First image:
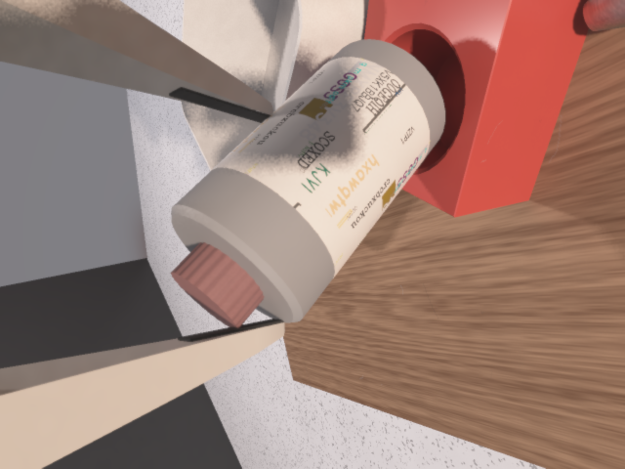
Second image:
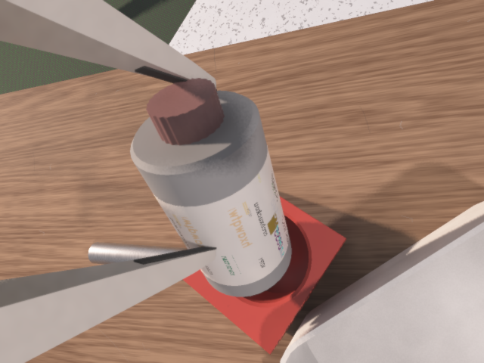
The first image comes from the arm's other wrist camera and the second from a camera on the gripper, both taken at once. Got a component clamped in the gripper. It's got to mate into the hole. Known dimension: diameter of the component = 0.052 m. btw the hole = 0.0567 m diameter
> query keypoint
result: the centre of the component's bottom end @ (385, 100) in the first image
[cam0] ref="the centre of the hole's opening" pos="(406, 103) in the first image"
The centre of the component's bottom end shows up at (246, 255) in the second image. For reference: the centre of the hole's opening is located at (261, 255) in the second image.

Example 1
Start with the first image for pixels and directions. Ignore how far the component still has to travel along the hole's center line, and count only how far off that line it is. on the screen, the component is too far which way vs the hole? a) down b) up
b

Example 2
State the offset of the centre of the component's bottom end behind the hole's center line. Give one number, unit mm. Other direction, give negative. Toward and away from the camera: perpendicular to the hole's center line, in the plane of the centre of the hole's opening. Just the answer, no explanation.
-4.6

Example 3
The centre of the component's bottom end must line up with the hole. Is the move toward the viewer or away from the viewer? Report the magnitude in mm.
Away, 4.6 mm

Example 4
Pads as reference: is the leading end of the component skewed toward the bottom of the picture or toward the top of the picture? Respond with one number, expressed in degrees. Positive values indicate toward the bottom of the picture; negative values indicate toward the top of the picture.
-43.7

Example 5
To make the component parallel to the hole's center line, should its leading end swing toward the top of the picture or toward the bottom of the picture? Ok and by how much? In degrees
Down, 32.1°

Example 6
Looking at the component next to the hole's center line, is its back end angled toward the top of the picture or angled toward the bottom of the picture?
Down

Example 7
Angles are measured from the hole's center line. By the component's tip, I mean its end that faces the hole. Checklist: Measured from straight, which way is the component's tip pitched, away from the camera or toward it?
The tip is pitched 13.4° away from the camera.
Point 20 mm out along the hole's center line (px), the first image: (369, 104)
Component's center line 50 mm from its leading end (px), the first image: (311, 183)
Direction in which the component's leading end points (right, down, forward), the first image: [0.59, -0.70, 0.40]
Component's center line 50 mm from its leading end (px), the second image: (222, 196)
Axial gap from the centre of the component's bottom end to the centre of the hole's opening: 15.5 mm
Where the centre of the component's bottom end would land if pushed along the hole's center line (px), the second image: (254, 254)
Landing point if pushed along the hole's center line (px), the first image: (414, 99)
